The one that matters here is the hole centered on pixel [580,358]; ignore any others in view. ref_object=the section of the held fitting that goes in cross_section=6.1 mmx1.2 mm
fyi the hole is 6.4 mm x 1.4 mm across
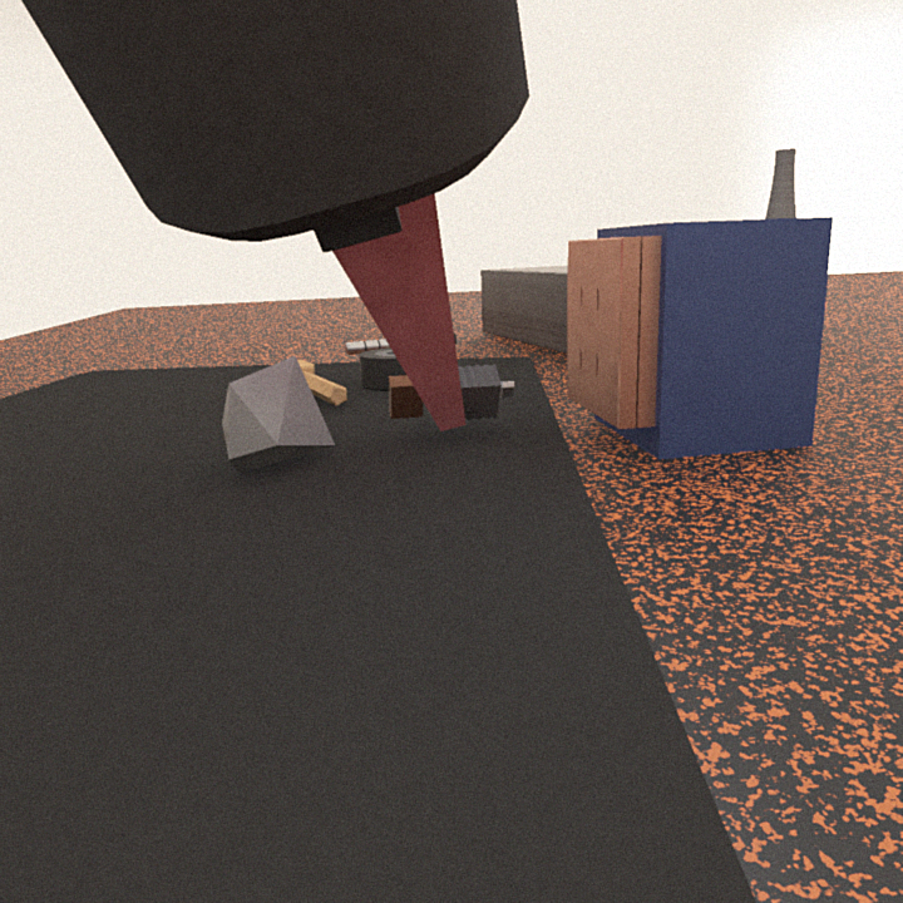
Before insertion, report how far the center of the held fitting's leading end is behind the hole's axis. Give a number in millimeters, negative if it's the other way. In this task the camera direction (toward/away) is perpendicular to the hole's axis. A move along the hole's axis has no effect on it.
8.3

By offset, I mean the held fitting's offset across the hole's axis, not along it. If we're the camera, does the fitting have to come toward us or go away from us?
toward us

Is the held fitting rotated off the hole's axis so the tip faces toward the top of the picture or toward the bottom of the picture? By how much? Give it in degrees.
0.3 degrees down
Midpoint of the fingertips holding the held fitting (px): (447, 399)

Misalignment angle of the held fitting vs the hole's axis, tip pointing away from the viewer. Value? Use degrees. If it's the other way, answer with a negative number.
0.0
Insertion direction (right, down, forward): [0.99, -0.08, 0.15]
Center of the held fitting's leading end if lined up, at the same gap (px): (518, 362)
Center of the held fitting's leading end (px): (513, 390)
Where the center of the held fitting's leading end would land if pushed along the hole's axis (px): (573, 386)
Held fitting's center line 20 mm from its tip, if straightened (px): (445, 394)

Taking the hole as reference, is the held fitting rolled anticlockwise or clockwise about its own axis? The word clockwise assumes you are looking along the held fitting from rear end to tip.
Clockwise
